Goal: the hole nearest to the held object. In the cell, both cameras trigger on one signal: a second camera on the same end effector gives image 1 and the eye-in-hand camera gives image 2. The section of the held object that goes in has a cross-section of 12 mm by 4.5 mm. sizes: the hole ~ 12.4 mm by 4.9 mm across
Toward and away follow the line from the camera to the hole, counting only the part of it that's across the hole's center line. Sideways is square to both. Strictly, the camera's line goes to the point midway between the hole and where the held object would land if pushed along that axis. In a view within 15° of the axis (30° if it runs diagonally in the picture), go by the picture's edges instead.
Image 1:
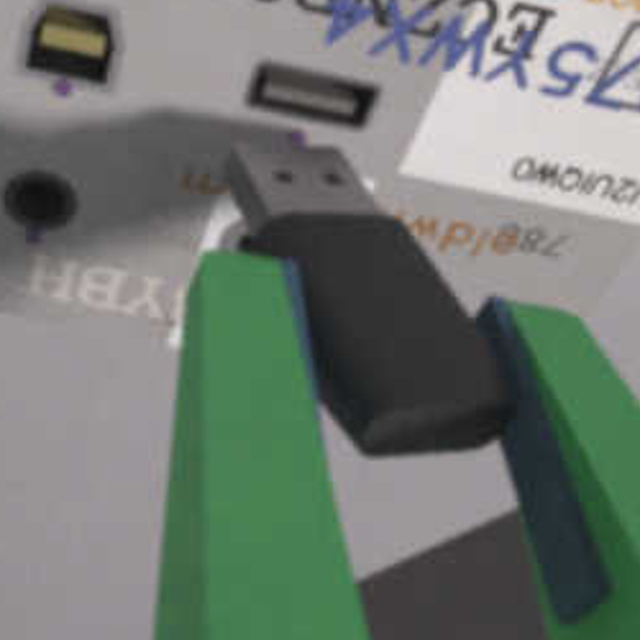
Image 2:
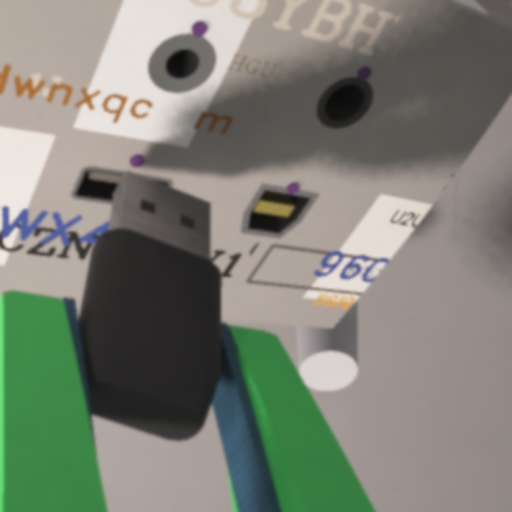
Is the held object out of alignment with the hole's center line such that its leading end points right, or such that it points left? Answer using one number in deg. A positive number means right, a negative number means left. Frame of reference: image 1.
-16
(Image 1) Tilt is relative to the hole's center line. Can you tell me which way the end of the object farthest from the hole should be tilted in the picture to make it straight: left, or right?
Left
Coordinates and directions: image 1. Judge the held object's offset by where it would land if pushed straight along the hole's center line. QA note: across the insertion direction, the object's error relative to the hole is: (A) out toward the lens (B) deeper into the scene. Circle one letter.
B
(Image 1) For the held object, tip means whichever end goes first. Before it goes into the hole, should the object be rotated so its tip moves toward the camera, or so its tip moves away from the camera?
It should be rotated so its tip moves away from the camera.
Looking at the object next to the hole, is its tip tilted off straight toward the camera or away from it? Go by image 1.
Its tip is tilted off toward the camera.
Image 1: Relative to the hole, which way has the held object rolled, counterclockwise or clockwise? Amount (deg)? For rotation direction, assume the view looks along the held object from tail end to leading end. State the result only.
Clockwise, 1°
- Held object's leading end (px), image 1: (280, 160)
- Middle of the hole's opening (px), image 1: (312, 96)
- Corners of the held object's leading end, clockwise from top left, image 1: (232, 139), (339, 145), (324, 180), (219, 176)
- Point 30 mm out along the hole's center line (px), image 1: (350, 297)
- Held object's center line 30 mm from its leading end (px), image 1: (418, 396)
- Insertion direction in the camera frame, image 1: [0.06, -0.57, 0.82]
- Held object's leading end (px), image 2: (162, 197)
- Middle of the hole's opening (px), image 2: (122, 188)
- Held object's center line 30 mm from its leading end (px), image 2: (144, 386)
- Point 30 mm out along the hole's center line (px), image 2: (171, 375)
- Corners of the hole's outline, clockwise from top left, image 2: (86, 168), (170, 182), (156, 207), (74, 195)
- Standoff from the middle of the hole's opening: 6.1 mm
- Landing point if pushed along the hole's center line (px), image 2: (152, 166)
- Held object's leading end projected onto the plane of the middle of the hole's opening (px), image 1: (276, 127)
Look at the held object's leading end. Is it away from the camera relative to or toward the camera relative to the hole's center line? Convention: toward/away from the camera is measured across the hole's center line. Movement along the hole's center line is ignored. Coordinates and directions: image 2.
Toward
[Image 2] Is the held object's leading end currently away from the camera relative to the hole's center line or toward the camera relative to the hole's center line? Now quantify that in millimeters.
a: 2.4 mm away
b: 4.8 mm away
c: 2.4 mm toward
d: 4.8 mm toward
c
